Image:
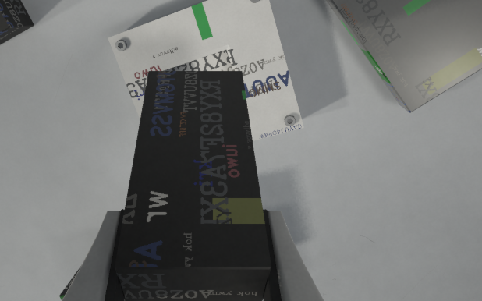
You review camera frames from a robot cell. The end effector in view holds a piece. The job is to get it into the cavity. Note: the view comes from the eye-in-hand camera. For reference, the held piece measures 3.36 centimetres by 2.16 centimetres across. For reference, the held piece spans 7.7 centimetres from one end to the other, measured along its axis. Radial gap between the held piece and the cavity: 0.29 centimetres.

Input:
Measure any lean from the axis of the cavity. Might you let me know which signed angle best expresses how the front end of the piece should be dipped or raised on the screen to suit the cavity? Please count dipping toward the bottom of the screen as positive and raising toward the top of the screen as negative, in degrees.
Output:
+24°
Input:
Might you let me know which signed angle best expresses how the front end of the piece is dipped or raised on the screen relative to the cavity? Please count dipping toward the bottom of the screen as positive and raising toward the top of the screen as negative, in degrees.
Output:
-24°
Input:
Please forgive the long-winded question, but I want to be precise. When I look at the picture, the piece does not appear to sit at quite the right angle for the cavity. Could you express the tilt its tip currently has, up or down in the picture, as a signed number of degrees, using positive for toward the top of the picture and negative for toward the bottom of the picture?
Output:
+24°
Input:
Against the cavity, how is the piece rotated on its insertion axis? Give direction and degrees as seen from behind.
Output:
Clockwise 21°
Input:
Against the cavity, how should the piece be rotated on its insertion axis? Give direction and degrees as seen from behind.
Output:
Anticlockwise 21°
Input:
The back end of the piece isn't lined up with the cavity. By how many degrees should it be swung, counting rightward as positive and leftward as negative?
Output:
-9°
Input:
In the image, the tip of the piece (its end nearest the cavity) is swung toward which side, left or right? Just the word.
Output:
left
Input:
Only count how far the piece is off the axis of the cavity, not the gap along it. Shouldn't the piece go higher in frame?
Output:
No
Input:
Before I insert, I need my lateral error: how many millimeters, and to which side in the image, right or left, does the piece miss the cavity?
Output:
7.3 mm, right
